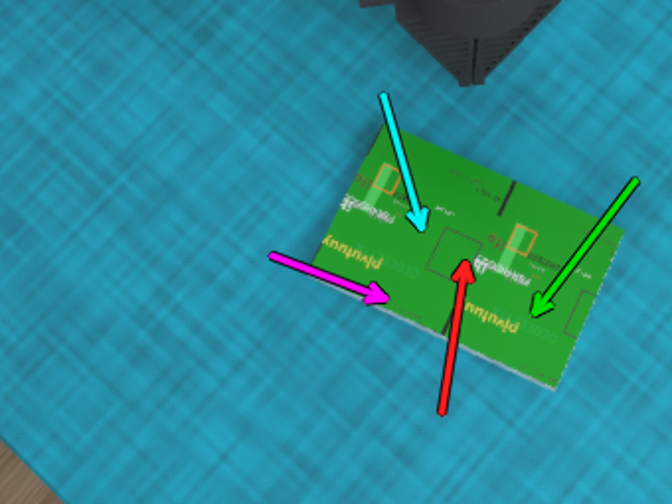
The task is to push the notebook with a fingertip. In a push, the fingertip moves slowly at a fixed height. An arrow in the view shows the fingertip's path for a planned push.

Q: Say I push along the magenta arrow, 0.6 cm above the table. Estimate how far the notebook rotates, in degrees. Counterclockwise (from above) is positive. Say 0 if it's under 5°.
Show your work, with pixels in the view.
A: The push goes from (272, 255) to (384, 298).
In the view, it goes mostly right.
The center of mass is at (466, 253).
The push's line passes below the center of mass.
Pushing right, below the center of mass, turns it counterclockwise.
Answer: 17
